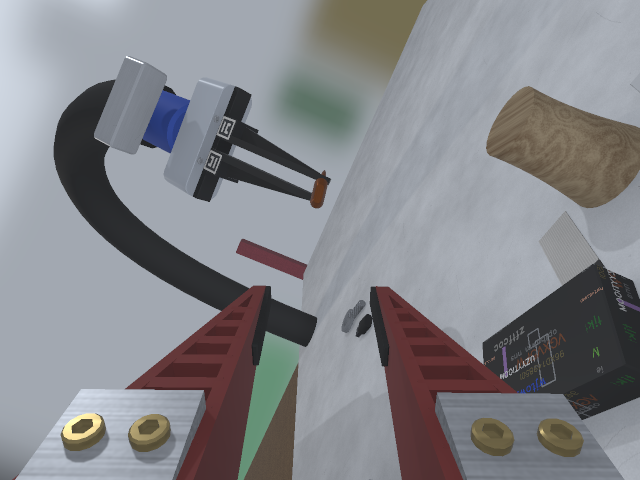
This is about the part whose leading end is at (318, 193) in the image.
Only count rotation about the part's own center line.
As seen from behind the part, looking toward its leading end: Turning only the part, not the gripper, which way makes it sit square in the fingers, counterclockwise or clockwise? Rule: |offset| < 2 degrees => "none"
counterclockwise

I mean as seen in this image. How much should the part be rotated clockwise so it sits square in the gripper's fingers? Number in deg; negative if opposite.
10

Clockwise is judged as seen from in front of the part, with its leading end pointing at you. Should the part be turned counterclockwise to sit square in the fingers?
no

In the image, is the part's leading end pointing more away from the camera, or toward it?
toward

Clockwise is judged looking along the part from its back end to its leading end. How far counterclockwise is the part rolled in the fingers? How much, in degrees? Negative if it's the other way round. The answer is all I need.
-10
